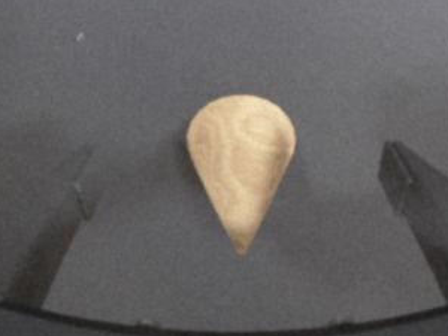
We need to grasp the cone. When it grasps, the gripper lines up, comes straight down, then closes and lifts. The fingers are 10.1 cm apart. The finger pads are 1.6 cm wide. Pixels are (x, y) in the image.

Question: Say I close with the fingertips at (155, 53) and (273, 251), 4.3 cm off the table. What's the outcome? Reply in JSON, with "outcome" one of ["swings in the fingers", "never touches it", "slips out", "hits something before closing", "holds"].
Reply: {"outcome": "holds"}
